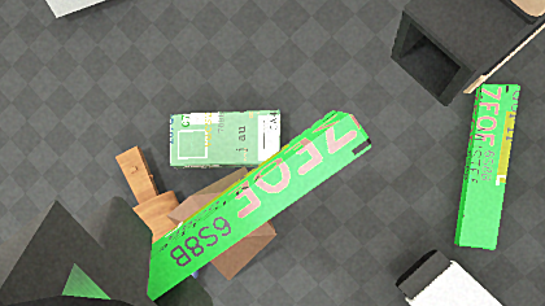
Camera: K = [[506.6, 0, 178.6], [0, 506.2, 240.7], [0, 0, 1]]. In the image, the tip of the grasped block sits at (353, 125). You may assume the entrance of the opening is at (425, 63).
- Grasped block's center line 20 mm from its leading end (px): (265, 189)
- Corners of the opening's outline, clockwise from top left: (410, 22), (460, 67), (438, 97), (397, 60)
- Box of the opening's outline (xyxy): [397, 22, 460, 97]
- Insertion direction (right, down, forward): [0.70, -0.68, -0.23]
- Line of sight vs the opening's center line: 72.4°
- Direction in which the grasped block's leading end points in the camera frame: [0.78, -0.57, -0.25]
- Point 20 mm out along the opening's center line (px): (337, 145)
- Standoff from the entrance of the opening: 1.5 cm
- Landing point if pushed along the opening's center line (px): (418, 65)

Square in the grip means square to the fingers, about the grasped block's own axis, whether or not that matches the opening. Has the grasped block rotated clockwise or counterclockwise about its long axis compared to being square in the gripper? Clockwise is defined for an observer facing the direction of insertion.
Counterclockwise

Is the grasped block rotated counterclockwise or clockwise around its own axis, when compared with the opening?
Clockwise

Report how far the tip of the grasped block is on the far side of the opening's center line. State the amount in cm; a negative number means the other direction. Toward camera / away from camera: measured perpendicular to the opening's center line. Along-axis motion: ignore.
0.3

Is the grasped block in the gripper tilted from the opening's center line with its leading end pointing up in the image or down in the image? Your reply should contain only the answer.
Down

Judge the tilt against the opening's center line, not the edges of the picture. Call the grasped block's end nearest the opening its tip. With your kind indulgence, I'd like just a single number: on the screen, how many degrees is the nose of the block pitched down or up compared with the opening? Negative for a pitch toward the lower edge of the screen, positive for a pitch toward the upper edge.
-7.6°
